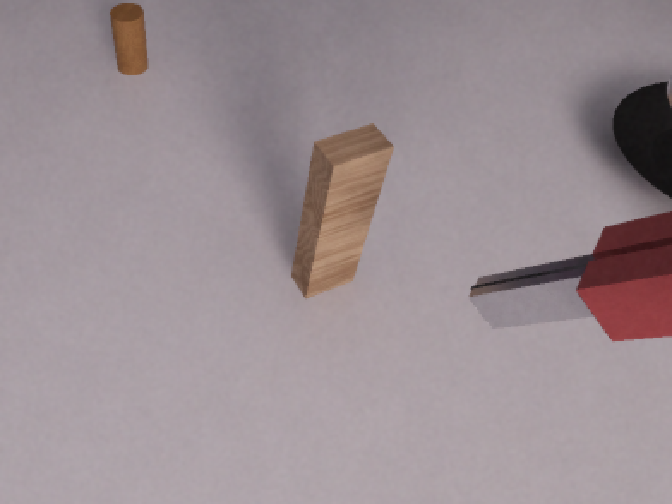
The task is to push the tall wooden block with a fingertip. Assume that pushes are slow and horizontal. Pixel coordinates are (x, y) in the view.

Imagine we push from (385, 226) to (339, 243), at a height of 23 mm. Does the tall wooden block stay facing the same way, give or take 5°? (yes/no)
no
